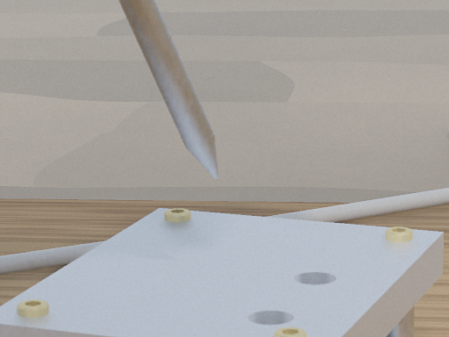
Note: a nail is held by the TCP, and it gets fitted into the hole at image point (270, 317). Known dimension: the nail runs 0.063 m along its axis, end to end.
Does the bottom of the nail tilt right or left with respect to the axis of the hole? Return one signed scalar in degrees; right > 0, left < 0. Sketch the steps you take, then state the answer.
Bottom at (216,177)
20 mm back along its center line: (161,55)
If it were straight, that would be at (214,27)
The difference has a component of 51.3 px left
At about 7.78 px/mm, that's 51.3 / 7.78 = 6.6 mm
Its back end leans asin(6.6 / 20) = 19° that way, so its bottom points right
Answer: 19

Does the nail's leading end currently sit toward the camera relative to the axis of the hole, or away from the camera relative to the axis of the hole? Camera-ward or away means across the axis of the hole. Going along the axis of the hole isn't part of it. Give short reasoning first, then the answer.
Bottom at (216,177), hole at (270,317)
Gap along the axis ≈ 16.4 mm
Pushed straight in, it lands at (218,294)
Its miss has a component of 23.4 px away from the camera
Scale that way ≈ 2.32 px/mm
Offset = 23.4 / 2.32 = 10.1 mm
Answer: away

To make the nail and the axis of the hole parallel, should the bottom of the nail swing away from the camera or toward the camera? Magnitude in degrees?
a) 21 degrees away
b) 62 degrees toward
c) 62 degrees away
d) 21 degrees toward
d

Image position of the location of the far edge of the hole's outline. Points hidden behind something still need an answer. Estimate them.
(270,310)

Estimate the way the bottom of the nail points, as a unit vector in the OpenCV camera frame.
[0.35, 0.75, 0.56]

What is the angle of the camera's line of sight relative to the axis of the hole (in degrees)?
72 degrees
